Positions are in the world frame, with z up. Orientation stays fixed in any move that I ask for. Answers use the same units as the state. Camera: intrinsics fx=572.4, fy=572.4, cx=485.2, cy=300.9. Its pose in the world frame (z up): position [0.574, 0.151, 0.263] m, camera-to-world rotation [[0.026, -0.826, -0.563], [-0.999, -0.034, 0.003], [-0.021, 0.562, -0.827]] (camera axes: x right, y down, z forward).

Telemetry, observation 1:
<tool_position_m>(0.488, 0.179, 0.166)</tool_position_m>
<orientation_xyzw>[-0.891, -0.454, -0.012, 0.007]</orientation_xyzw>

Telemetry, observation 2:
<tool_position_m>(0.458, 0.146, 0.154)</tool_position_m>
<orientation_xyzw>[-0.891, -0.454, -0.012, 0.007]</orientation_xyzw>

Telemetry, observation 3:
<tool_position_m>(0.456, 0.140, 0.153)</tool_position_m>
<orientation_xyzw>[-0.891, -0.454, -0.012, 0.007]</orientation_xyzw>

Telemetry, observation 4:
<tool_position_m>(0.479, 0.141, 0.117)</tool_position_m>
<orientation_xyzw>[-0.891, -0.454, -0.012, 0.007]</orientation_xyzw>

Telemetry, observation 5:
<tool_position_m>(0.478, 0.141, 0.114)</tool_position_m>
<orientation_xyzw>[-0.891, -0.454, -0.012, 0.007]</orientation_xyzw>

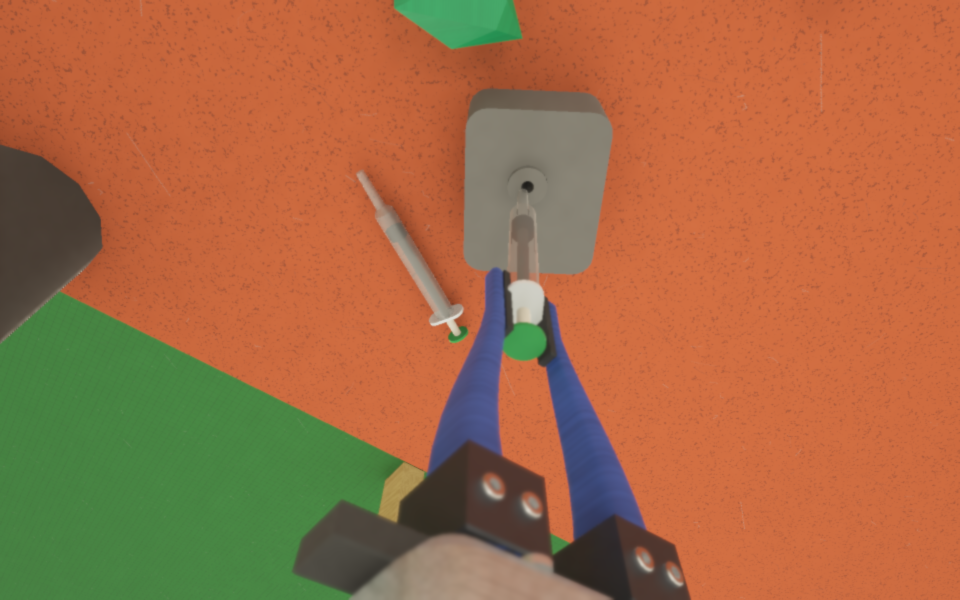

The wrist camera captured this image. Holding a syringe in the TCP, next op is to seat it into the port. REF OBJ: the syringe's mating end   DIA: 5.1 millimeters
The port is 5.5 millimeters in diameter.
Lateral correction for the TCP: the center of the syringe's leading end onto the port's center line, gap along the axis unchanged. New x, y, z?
(0.481, 0.139, 0.114)
